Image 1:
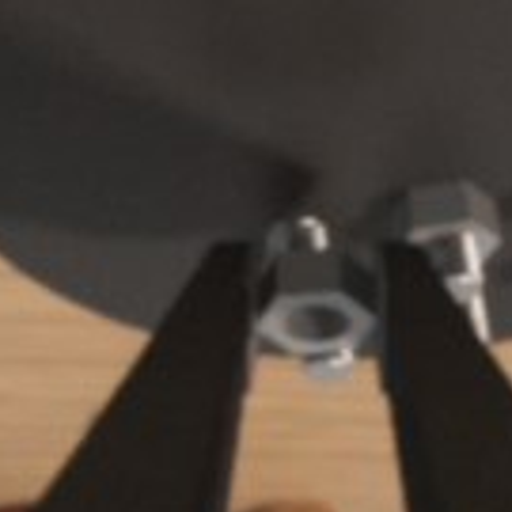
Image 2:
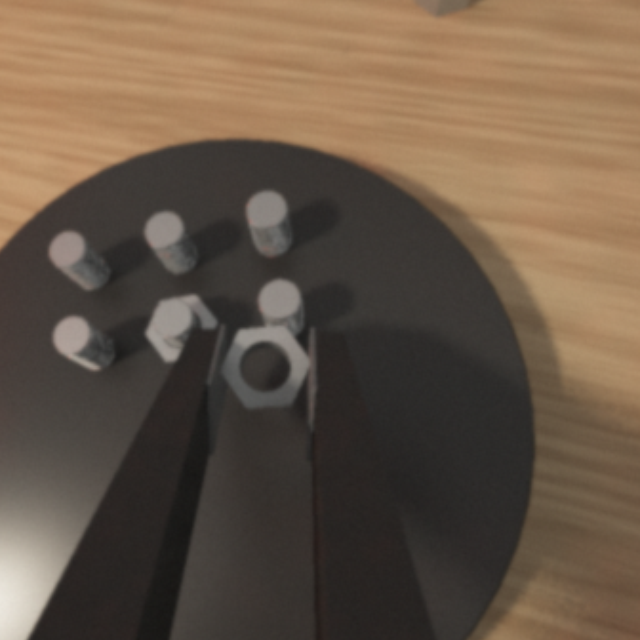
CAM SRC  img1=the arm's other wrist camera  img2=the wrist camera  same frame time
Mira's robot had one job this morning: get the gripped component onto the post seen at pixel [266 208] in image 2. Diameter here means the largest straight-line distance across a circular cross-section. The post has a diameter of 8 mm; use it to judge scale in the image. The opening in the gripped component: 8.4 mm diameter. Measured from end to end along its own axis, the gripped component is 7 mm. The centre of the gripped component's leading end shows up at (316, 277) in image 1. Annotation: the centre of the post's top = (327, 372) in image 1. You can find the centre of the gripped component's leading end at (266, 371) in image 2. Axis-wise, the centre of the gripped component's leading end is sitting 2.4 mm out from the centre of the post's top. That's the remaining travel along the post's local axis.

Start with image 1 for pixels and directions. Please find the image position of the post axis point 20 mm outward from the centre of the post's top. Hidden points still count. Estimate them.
(339, 499)
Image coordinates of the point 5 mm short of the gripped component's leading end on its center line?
(316, 311)
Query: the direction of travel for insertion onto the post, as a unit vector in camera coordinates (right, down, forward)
[-0.08, -0.87, 0.48]
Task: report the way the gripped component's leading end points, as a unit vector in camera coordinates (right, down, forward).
[0.00, -0.83, 0.55]
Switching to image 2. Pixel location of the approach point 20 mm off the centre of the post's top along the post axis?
(252, 146)
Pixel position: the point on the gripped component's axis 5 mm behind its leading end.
(265, 367)
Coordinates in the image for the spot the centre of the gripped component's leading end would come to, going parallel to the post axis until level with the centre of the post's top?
(268, 374)
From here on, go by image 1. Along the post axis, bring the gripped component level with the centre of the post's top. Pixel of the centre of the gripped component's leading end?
(314, 261)
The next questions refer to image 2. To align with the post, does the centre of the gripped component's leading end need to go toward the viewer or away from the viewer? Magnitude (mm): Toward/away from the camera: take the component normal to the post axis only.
31 mm away
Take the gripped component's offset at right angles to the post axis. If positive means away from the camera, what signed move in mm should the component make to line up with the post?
+31 mm
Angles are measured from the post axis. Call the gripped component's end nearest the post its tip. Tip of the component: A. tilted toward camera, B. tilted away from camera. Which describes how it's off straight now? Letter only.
B
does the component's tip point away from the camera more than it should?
yes
